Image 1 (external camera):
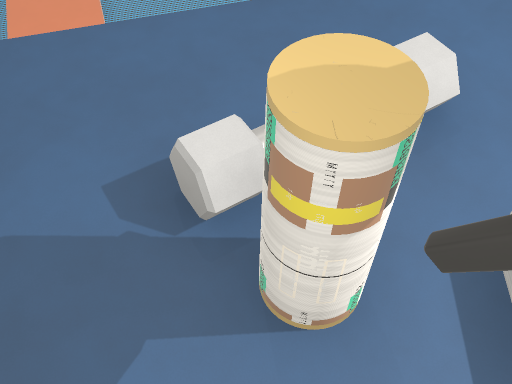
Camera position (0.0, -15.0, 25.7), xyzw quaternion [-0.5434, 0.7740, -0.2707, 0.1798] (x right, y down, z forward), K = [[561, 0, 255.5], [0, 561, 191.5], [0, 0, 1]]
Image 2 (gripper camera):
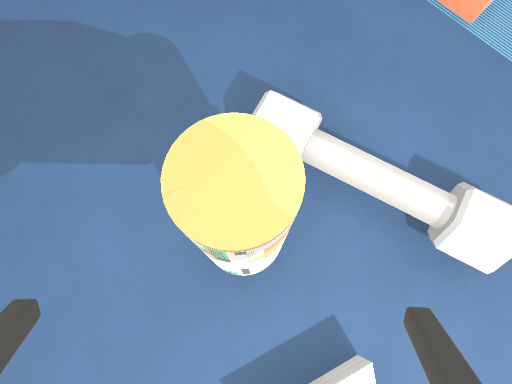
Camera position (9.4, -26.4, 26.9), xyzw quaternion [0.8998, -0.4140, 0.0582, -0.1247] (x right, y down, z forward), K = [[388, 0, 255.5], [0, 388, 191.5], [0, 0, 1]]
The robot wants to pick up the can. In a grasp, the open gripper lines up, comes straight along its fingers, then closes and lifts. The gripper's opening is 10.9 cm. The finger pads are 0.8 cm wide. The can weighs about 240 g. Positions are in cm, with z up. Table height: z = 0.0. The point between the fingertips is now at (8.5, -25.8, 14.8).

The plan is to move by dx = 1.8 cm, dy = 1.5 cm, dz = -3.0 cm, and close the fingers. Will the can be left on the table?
Yes

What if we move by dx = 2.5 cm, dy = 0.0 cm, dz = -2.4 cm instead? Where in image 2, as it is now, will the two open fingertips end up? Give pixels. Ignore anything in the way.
(124, 253) and (419, 259)

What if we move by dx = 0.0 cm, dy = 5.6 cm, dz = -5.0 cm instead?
(15, 221) and (259, 225)

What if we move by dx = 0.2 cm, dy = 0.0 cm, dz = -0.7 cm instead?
(54, 303) and (399, 310)
